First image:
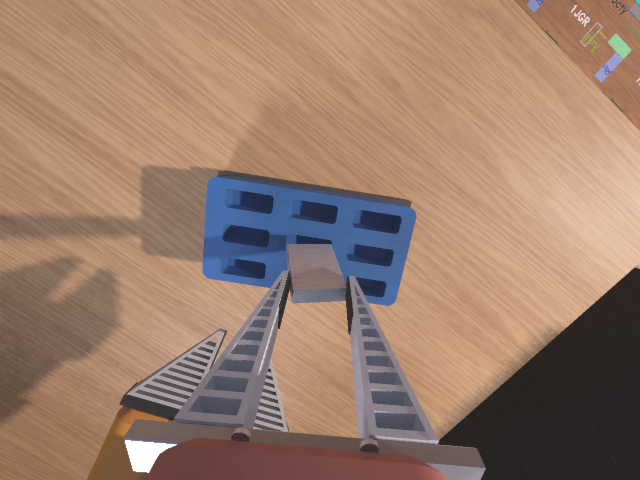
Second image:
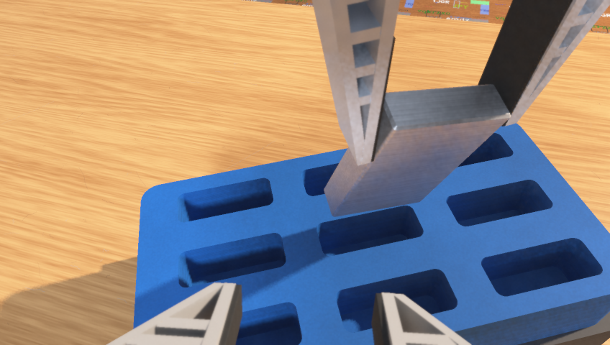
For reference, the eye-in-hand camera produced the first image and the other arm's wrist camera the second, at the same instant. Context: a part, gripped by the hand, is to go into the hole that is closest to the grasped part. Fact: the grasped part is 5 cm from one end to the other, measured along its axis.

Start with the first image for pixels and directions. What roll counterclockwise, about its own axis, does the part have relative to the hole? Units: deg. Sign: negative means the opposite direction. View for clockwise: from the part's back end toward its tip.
5
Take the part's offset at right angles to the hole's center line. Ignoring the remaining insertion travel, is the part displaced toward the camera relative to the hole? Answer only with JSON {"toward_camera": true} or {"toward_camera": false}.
{"toward_camera": true}
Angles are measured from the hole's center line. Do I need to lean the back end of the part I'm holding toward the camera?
Yes.
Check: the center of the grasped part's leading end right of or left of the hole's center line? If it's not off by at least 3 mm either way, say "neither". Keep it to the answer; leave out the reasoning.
neither
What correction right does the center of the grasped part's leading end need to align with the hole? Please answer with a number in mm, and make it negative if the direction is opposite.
-0.7
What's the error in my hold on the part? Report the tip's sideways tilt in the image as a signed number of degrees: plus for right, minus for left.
-14°
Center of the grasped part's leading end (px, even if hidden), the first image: x=308, y=249
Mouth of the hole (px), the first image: x=308, y=245
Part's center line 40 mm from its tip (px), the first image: x=317, y=285
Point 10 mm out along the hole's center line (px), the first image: x=307, y=249
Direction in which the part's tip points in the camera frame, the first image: [-0.17, -0.52, 0.84]
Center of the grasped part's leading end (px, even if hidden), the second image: x=372, y=195
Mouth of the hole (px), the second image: x=369, y=229
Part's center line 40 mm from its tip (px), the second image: x=429, y=127
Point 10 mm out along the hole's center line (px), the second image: x=370, y=212
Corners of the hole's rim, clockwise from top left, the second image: x=314, y=224, x=410, y=204, x=426, y=235, x=324, y=257
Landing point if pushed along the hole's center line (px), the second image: x=370, y=225
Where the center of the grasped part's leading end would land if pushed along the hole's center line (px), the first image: x=309, y=243
